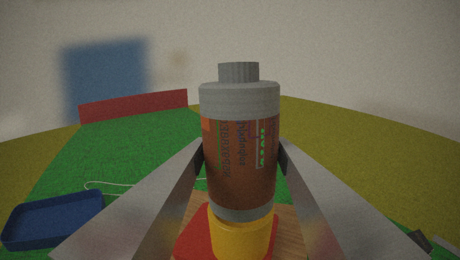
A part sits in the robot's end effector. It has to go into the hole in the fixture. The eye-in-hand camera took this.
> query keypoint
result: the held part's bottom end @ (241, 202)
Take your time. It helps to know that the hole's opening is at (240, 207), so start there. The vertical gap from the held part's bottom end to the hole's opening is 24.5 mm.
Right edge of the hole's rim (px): (267, 207)
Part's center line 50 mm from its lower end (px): (240, 144)
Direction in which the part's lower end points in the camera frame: [0.04, 0.95, 0.31]
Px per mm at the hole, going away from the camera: 0.7
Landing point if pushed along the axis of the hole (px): (241, 223)
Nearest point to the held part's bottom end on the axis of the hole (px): (241, 186)
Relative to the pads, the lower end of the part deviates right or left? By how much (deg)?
Right, 0.9°
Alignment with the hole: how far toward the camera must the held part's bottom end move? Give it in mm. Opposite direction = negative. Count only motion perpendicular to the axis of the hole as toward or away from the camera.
-22
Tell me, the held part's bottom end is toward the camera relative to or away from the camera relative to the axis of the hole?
Toward
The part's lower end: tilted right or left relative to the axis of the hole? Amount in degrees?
Right, 0.9°
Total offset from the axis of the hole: 22 mm
